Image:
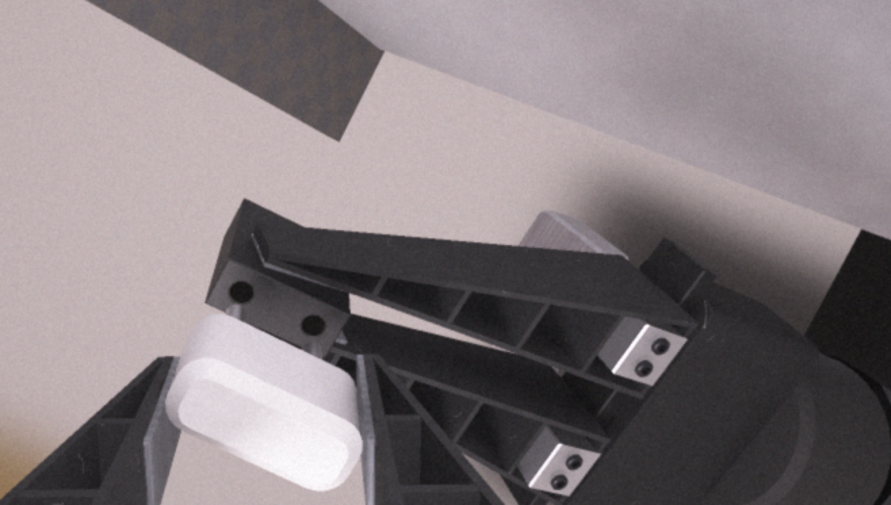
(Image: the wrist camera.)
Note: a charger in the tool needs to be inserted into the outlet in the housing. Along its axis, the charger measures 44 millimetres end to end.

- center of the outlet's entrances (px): [277, 309]
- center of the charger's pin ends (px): [274, 331]
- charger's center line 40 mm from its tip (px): [265, 421]
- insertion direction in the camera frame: [0.00, -0.34, 0.94]
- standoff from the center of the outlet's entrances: 12 mm
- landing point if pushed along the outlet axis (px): [277, 305]
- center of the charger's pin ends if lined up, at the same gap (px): [274, 335]
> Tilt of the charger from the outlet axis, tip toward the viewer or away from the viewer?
away
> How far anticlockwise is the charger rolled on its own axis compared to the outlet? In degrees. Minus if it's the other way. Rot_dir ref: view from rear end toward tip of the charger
-1
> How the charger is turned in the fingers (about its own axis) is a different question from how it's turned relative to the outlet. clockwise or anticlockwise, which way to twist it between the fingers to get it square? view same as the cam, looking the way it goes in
anticlockwise
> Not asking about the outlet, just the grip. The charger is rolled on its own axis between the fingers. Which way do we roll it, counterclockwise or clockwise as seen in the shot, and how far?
Counterclockwise, 28°
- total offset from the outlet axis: 1 mm
